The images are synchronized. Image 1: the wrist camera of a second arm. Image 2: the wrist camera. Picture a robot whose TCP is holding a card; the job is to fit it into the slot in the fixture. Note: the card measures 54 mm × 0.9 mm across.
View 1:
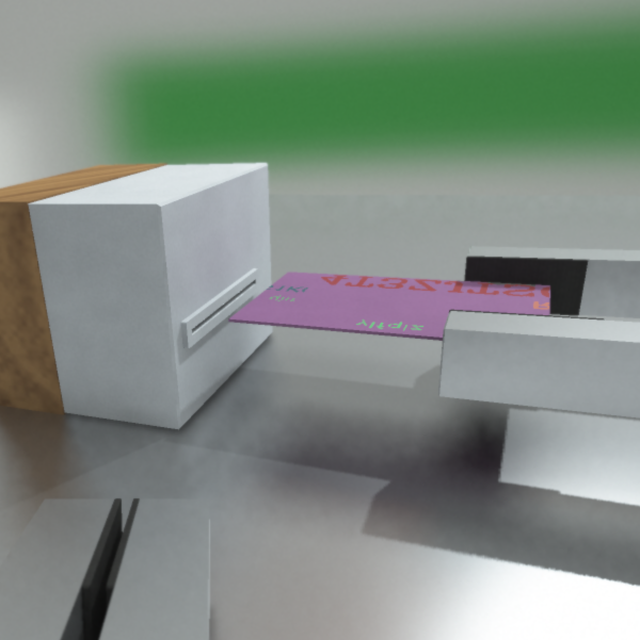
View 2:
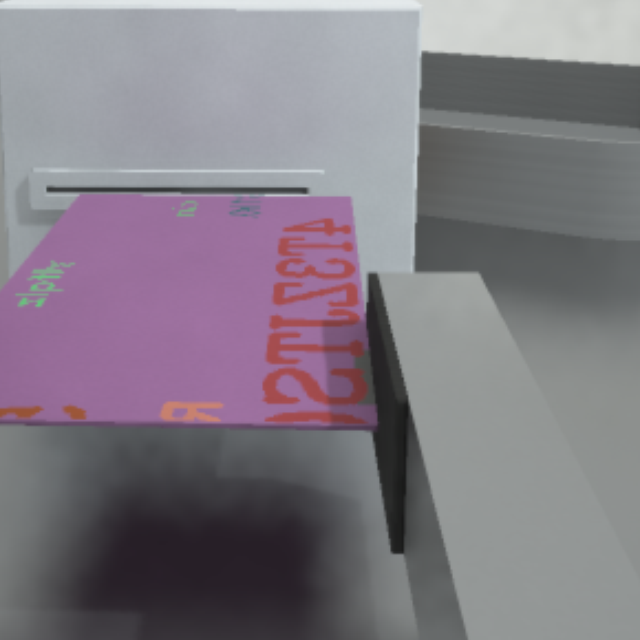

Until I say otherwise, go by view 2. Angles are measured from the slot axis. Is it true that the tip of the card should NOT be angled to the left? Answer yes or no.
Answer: no
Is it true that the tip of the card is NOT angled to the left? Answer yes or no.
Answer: yes
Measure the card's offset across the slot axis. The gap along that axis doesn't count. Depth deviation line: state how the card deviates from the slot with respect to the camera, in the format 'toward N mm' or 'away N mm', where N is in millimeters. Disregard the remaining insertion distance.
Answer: toward 3.9 mm
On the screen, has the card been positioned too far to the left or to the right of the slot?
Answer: It has been positioned too far to the right.
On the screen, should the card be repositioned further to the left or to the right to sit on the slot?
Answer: It should be repositioned further to the left.
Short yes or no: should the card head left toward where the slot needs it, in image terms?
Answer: Yes
